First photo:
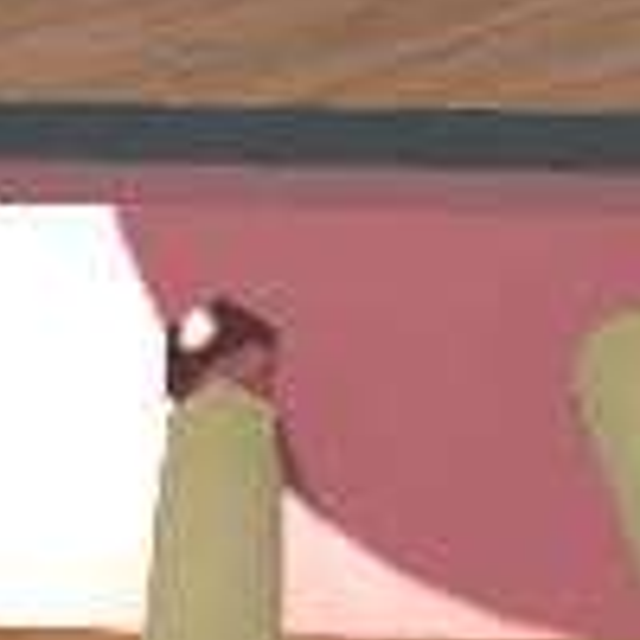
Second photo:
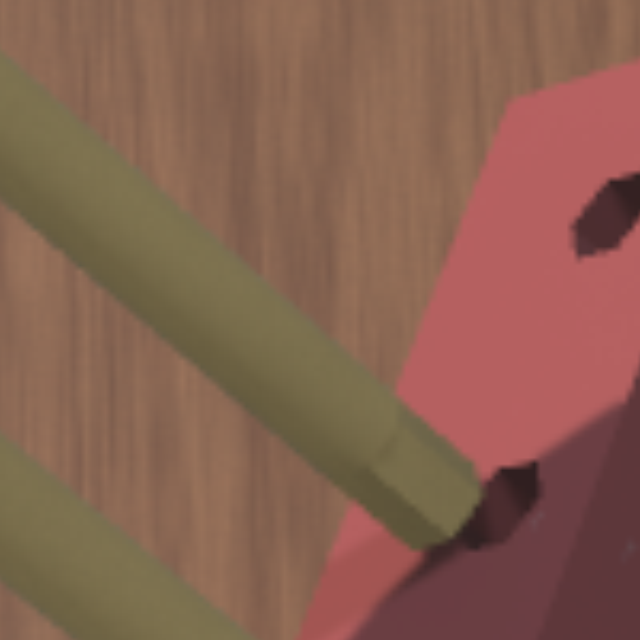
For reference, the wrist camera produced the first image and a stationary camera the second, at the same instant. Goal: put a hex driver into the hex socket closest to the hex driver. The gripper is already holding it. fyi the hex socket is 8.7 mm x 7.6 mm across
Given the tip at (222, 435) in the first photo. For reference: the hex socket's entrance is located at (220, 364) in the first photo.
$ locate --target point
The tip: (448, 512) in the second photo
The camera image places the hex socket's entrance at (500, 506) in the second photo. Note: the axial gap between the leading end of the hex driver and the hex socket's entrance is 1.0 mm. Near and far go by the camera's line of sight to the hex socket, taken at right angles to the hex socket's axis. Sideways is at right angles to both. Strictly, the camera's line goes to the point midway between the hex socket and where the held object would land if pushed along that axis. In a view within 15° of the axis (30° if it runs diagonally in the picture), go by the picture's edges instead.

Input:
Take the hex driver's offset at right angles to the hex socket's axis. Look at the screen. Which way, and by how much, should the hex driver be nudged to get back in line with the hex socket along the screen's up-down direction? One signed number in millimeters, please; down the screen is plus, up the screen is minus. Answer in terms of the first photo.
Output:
-4 mm
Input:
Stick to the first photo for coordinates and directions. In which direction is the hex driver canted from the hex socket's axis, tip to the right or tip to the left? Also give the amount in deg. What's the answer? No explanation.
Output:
right, 1 degree
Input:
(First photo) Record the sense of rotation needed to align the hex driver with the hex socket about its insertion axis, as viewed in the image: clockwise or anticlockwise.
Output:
clockwise
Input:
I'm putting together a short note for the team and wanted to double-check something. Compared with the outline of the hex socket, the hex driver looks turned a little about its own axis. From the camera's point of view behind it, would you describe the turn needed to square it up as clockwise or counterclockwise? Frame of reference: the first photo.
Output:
Clockwise
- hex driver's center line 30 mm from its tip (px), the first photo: (216, 581)
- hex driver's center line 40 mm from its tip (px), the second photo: (81, 195)
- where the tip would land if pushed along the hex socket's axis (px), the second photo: (457, 519)
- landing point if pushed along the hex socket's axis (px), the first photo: (222, 431)
